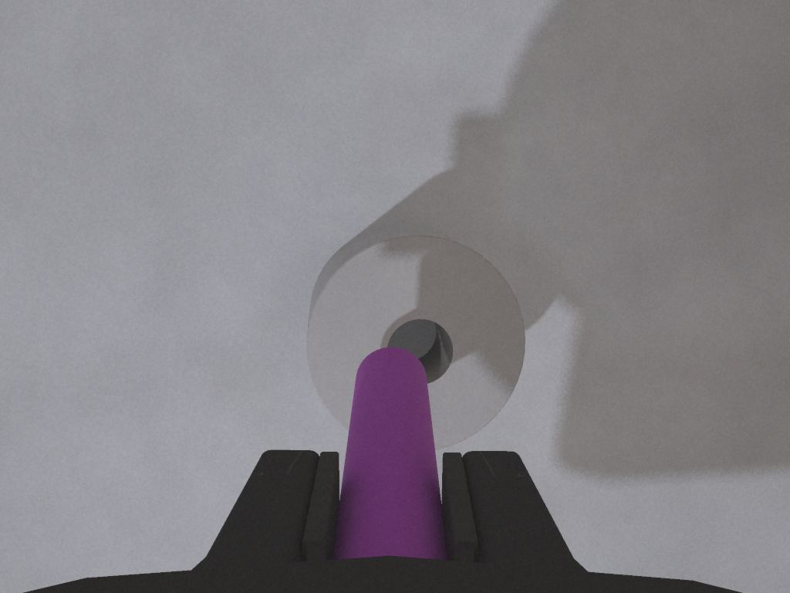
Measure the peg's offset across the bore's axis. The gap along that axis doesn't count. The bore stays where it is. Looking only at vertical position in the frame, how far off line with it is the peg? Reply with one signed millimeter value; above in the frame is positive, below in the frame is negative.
-2.8 mm
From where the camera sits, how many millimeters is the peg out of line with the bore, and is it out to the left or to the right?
6.8 mm, to the left
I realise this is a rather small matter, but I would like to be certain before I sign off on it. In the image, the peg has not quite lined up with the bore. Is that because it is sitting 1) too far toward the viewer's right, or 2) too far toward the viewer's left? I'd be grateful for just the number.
2
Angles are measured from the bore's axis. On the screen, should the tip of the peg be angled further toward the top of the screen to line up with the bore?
No
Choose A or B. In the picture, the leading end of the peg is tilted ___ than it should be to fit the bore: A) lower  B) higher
B
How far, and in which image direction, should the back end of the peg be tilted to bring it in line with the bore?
5° to the right
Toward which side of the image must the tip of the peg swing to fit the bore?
Left
